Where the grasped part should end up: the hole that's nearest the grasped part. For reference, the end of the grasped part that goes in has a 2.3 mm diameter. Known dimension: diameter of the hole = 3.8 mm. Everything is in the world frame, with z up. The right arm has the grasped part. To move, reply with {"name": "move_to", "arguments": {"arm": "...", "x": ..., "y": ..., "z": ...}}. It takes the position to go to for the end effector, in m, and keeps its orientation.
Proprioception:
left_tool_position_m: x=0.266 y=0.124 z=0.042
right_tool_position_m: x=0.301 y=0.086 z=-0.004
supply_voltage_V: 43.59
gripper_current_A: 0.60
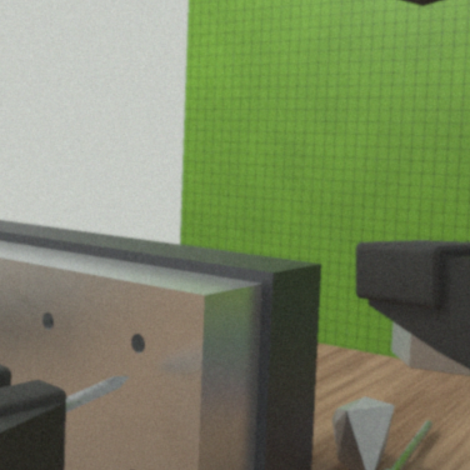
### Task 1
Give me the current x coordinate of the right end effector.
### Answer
0.301
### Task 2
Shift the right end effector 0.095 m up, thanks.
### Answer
{"name": "move_to", "arguments": {"arm": "right", "x": 0.301, "y": 0.086, "z": 0.091}}
